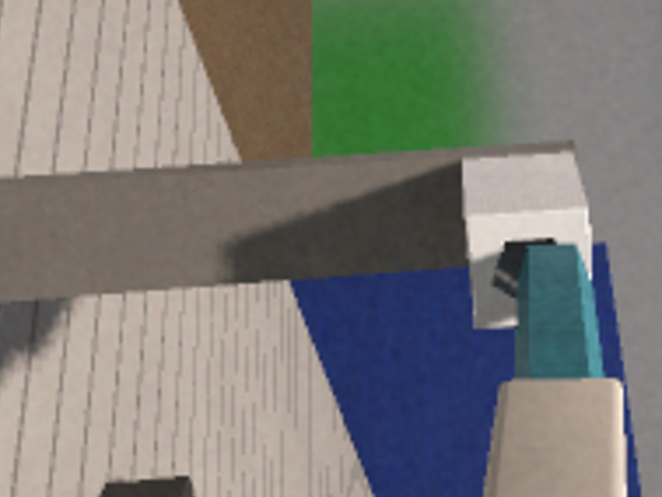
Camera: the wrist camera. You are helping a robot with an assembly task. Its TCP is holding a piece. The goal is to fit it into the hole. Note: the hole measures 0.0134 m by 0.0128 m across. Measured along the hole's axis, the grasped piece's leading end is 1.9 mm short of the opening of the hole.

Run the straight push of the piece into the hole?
Not yet. Tilt the piece's tail end 3° to the right, pivoting on its leading end. Shift the piece 4 mm to the left. Then guide it straight in.
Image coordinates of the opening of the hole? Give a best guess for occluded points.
x=530, y=270
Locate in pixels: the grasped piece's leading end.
x=553, y=273
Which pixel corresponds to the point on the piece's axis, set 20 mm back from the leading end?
x=556, y=329
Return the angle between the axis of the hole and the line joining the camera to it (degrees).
26
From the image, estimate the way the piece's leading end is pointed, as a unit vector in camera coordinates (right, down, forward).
[-0.08, -0.47, 0.88]
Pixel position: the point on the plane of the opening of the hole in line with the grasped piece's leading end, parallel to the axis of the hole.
x=552, y=269
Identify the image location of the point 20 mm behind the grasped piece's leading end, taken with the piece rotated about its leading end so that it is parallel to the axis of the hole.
x=564, y=329
